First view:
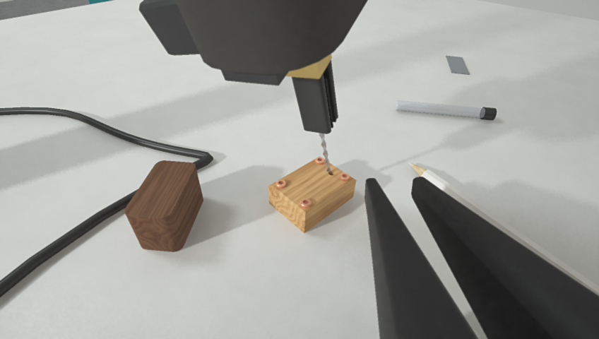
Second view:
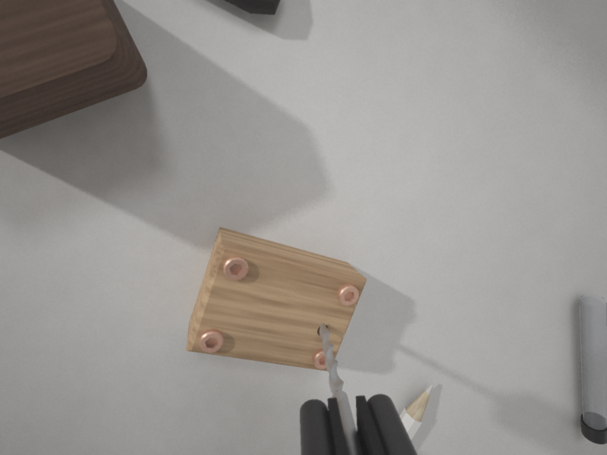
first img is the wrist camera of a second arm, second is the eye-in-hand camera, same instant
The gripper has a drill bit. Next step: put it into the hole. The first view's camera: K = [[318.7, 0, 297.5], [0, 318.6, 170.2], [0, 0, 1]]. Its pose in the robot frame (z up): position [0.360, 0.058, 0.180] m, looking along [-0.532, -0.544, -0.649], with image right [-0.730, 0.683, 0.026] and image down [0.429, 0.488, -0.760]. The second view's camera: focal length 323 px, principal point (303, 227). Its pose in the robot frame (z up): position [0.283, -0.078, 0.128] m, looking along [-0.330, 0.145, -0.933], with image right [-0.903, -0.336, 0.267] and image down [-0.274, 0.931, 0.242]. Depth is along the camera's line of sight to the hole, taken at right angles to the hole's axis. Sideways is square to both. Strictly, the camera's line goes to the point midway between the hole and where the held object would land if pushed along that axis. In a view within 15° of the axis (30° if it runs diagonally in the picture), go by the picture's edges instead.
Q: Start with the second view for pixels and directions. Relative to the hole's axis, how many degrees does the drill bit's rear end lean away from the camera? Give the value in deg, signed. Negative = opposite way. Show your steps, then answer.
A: Leading end at (323, 327)
30 mm back along its center line: (338, 391)
If it were straight, that would be at (370, 404)
The difference has a component of 24.1 px closer to the camera
At about 3.67 px/mm, that's 24.1 / 3.67 = 6.6 mm
Its rear end leans asin(6.6 / 30) = 13° that way, so its leading end points farther from the camera
=> -13

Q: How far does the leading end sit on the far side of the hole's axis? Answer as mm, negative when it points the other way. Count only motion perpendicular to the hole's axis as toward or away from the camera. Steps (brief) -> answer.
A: The second view: leading end at (323, 327), hole at (323, 330)
The first view: leading end at (328, 171), hole at (331, 173)
Let g be the gap along the axis, d the offset away from the second view's camera, and s the offset to the right in the second view
s ≈ 0.6 mm
In the second view it looks -0.7 mm out along the axis: 0.6 g + 0.8 d = -0.7
In the first view it looks -2.0 mm across the axis (right is positive): 0.98 d - 0.19 s = -2.0
Solving: g = 1.4 mm, d = -1.9 mm
=> -1.9

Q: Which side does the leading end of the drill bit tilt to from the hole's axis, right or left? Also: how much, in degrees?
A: right, 8°

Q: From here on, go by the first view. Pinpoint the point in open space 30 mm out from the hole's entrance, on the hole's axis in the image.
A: (336, 134)

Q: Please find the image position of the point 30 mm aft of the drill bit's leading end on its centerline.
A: (322, 137)

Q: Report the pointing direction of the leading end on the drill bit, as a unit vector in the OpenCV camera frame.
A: [0.19, 0.64, 0.74]

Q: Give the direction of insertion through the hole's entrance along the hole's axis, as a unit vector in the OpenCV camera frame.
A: [-0.03, 0.76, 0.65]

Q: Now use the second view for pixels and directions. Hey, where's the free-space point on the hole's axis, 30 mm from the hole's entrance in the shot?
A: (368, 406)

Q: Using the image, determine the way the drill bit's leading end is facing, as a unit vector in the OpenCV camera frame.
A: [-0.04, -0.13, 0.99]

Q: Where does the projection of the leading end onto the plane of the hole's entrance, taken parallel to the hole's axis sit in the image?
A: (322, 325)

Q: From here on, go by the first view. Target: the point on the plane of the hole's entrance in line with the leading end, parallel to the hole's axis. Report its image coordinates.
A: (328, 172)

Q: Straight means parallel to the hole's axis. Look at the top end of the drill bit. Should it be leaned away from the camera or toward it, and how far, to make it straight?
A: Away from the camera, 11 degrees

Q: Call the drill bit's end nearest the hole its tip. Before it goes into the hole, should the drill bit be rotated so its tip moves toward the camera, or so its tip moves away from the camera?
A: It should be rotated so its tip moves toward the camera.
